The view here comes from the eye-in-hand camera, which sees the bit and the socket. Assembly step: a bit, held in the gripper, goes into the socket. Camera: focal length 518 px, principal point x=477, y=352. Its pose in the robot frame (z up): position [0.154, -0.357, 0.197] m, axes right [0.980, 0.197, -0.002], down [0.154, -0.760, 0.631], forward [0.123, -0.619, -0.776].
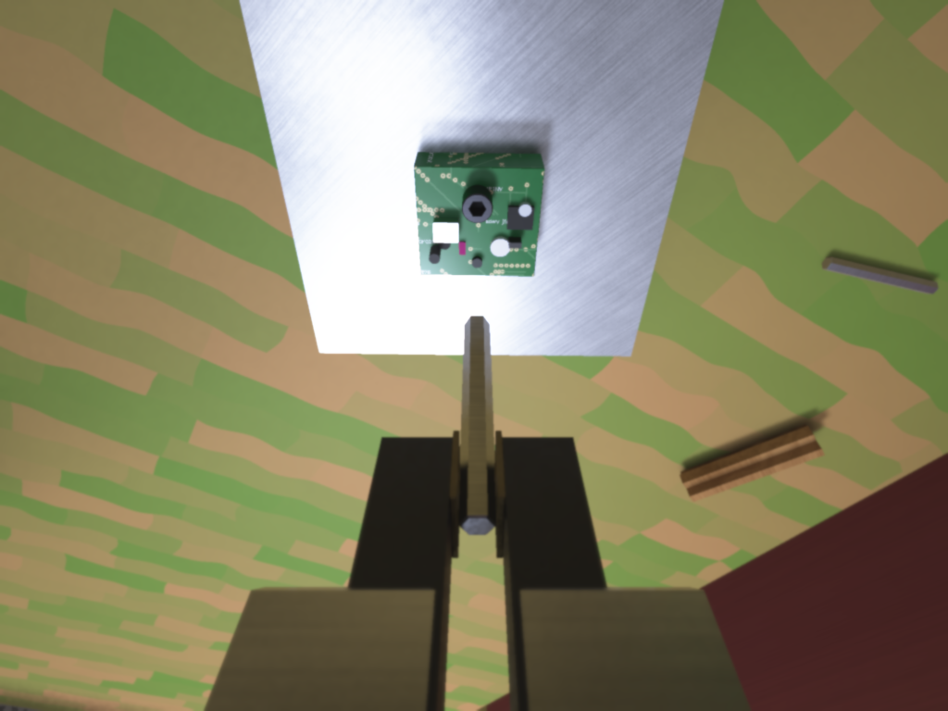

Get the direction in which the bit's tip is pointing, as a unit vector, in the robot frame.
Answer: [0.00, 0.00, -1.00]
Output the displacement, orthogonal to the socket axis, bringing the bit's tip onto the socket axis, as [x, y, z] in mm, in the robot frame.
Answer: [0.6, -3.5, 0.0]
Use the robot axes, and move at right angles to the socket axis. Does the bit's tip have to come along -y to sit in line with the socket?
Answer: yes
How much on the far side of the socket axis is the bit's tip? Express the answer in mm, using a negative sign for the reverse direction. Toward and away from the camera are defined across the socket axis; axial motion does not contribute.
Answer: -3.5
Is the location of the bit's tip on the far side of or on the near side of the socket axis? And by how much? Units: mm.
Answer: 3.5 mm to the near side
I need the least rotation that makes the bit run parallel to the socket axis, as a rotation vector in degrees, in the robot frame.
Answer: [0, 0, 0]
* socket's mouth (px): x=477, y=209
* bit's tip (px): x=477, y=323
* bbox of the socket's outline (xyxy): [468, 201, 486, 216]
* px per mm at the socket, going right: 2.9
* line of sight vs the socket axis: 24 degrees
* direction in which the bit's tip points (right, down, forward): [0.00, -0.63, 0.78]
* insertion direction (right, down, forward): [0.00, -0.63, 0.78]
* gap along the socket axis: 72.4 mm
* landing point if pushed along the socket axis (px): x=477, y=199
